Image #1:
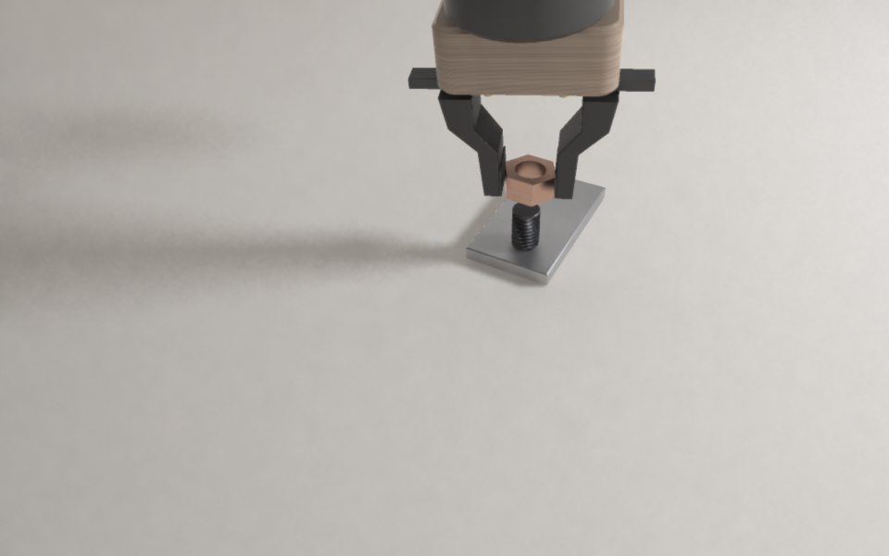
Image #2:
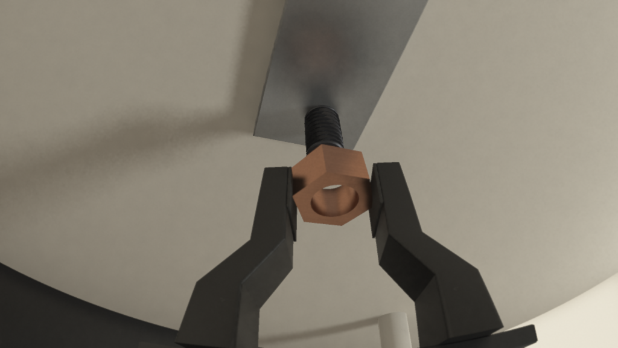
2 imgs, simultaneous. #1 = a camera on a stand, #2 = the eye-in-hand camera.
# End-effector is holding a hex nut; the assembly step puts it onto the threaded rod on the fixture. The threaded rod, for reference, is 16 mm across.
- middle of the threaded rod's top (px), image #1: (526, 208)
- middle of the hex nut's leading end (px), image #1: (528, 190)
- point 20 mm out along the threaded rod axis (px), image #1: (527, 178)
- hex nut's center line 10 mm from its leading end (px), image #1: (530, 175)
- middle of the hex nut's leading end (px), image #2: (330, 173)
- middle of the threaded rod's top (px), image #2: (325, 156)
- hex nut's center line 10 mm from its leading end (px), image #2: (333, 193)
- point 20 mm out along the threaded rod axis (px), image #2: (329, 196)
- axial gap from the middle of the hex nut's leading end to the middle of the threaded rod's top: 11 mm
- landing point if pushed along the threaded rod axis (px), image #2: (327, 153)
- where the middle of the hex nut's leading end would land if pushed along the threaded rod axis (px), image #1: (528, 206)

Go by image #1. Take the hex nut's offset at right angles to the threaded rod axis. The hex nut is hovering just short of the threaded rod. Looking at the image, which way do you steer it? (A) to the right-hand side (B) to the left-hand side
B

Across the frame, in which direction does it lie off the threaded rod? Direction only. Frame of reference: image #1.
right

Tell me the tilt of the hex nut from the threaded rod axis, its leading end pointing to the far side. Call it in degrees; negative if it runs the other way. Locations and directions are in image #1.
-2

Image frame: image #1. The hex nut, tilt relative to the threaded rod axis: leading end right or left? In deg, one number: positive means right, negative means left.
-3

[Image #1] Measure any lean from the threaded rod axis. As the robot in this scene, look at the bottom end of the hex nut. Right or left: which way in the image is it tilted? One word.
left

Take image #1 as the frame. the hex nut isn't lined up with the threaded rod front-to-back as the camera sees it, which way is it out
back, away from the camera

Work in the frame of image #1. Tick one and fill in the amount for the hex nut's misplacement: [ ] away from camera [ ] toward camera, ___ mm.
Away from camera, 2 mm

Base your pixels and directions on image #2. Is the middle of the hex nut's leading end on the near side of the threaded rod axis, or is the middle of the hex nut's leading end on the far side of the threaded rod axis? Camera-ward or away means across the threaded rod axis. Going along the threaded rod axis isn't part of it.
near side

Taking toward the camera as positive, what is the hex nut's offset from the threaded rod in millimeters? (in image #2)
2 mm

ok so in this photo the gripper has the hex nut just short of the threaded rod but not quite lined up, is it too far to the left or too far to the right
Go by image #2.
too far to the right

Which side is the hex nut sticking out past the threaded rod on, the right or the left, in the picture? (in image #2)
right
